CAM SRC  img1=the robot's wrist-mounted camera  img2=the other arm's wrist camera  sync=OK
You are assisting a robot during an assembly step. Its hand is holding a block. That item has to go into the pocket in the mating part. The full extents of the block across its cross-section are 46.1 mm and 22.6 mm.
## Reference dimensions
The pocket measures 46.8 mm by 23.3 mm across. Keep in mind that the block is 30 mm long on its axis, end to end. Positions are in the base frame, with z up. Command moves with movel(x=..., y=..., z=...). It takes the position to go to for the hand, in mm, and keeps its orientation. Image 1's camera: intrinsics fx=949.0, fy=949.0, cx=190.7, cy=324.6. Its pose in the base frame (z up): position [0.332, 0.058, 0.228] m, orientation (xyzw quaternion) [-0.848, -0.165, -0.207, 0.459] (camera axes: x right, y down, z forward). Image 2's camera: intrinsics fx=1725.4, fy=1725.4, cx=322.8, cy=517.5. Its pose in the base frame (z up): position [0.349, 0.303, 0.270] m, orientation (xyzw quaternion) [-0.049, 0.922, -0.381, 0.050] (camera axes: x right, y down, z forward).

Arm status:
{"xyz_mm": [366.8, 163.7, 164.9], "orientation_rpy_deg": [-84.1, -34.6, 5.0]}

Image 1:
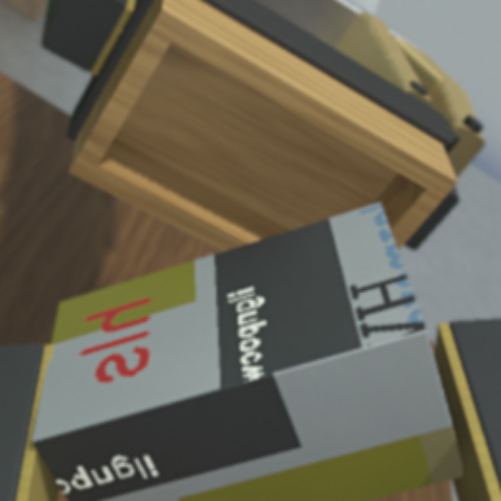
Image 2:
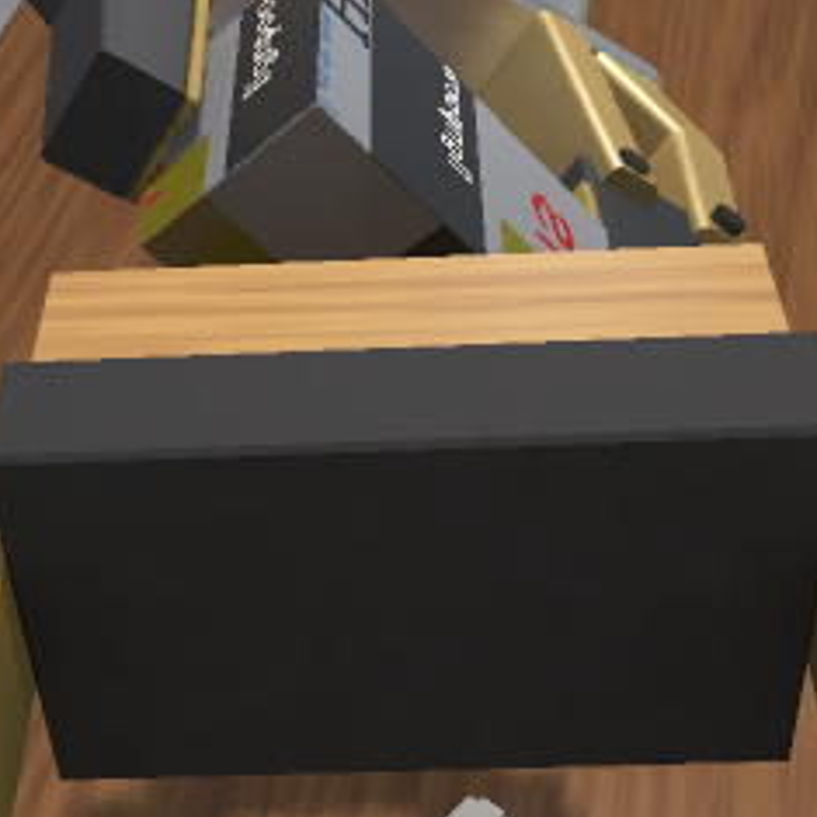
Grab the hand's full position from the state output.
[366.8, 163.7, 164.9]
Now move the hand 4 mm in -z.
movel(x=366.8, y=163.7, z=160.9)
